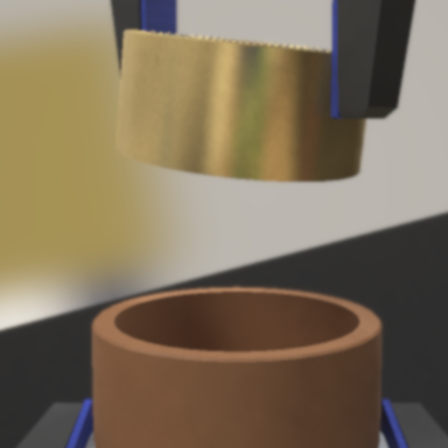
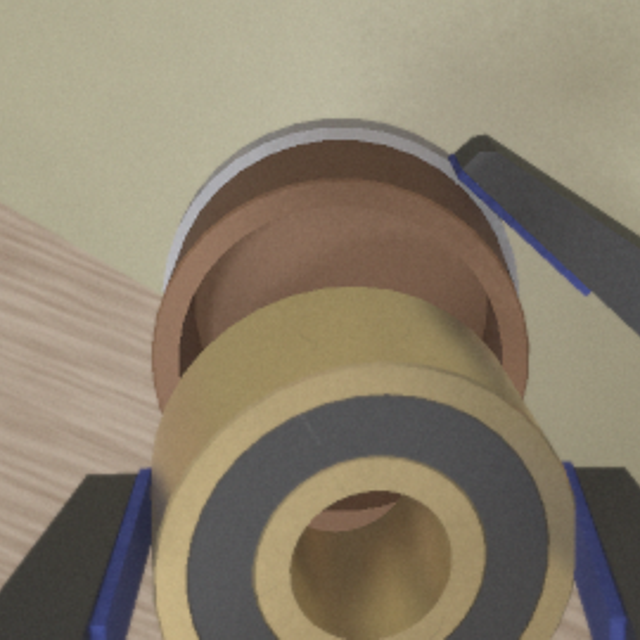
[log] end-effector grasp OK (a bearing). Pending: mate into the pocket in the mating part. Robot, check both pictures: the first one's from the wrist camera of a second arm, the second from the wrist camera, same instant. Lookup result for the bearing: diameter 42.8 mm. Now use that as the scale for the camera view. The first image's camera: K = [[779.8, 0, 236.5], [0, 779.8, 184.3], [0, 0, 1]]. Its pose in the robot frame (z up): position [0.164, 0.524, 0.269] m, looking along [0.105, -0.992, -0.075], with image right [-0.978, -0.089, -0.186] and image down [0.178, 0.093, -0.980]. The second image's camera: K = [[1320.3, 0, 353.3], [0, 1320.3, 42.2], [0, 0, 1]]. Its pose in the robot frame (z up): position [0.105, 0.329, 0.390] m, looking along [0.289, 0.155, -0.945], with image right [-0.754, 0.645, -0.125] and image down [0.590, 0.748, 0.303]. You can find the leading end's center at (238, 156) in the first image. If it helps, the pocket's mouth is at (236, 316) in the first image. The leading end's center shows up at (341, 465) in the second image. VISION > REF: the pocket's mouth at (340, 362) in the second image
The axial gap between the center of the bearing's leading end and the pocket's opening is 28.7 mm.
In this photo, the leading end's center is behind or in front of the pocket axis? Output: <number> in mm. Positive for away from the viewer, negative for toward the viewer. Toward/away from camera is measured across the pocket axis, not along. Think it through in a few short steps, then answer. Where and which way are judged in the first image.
The first image: leading end at (238, 156), pocket at (236, 316)
The second image: leading end at (341, 465), pocket at (340, 362)
Let g be the gap along the axis, d the offset away from the first image's camera, and s the offset to the right in the first image
s ≈ 0.3 mm
In the first image it looks 27.9 mm out along the axis: 0.97 g + 0.24 d = 27.9
In the second image it looks 11.4 mm out along the axis: 0.4 g - 0.64 d - 0.66 s = 11.4
Solving: g = 28.8 mm, d = -0.1 mm
So: -0.1

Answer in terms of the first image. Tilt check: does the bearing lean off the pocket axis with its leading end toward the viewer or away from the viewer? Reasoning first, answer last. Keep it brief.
If it were straight, the bearing would be seen about 88° from end-on
It's seen about 81° from end-on
Its tail end leans 88 - 81 = 7° toward the viewer, so its leading end points away from the viewer
So: Away

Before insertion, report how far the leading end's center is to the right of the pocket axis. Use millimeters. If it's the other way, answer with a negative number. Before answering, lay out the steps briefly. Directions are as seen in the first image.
Leading end at (238, 156), pocket at (236, 316)
Gap along the axis ≈ 28.7 mm
Pushed straight in, it lands at (238, 317)
Its miss has a component of 1.4 px to the right
Scale that way ≈ 5.58 px/mm
Offset = 1.4 / 5.58 = 0.3 mm
So: 0.3

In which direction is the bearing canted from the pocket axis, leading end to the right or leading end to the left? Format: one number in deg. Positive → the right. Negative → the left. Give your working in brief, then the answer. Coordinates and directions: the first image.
Leading end at (238, 156)
20 mm back along its center line: (249, 42)
If it were straight, that would be at (238, 42)
The difference has a component of 11.3 px to the right
At about 5.78 px/mm, that's 11.3 / 5.78 = 2.0 mm
Its tail end leans asin(2.0 / 20) = 6° that way, so its leading end points to the left
So: -6
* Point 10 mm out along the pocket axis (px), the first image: (236, 261)
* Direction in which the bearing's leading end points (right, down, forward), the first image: [-0.10, 0.98, 0.19]
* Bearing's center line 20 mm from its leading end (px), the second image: (371, 566)
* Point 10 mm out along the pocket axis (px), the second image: (340, 394)
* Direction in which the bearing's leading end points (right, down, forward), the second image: [-0.16, -0.18, 0.97]
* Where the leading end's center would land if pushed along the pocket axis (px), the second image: (342, 361)

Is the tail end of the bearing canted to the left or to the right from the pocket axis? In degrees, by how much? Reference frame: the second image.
Right, 9 deg

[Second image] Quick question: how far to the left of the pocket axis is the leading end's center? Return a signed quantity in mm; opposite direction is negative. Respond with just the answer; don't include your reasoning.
-0.2
